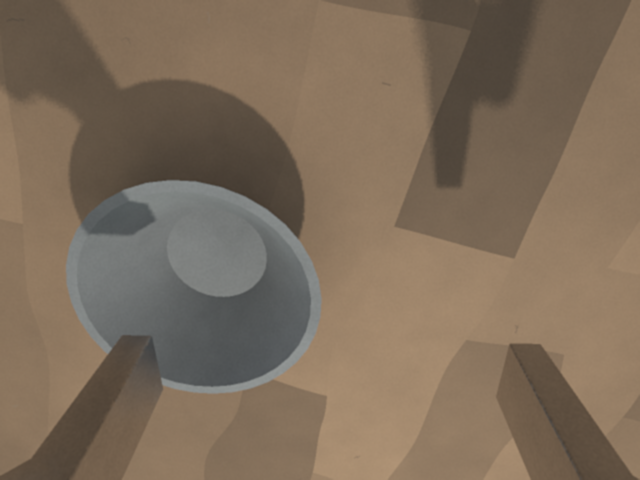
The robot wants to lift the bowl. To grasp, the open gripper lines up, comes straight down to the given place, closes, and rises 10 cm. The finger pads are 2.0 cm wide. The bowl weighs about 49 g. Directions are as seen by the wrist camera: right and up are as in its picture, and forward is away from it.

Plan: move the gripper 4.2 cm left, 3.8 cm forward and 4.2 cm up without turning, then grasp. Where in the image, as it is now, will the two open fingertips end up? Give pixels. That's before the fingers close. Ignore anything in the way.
(78, 218) and (340, 222)

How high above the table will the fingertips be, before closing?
1.3 cm

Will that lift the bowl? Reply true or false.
true

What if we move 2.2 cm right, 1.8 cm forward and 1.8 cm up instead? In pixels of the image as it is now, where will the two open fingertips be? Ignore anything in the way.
(247, 292) and (548, 298)
